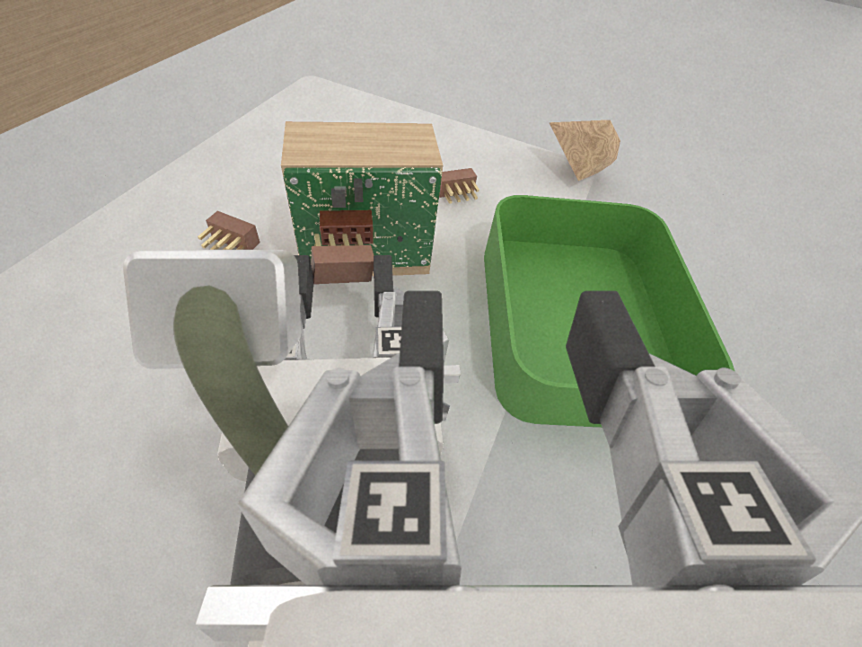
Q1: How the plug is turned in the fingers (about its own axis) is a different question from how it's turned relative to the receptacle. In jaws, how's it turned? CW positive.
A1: +8°
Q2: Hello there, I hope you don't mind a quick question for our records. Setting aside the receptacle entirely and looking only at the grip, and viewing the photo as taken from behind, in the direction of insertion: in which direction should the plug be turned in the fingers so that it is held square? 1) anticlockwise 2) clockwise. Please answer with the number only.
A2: 1
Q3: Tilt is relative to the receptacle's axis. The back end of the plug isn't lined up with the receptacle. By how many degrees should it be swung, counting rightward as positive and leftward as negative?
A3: -8°
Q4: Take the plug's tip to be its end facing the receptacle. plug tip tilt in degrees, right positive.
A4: -8
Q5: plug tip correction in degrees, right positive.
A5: 8
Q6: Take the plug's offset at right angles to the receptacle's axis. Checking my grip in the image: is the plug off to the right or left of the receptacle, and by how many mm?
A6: Left, 6.0 mm
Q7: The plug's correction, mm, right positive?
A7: 6.0 mm
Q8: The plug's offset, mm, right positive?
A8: -6.0 mm
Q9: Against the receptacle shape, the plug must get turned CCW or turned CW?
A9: CCW
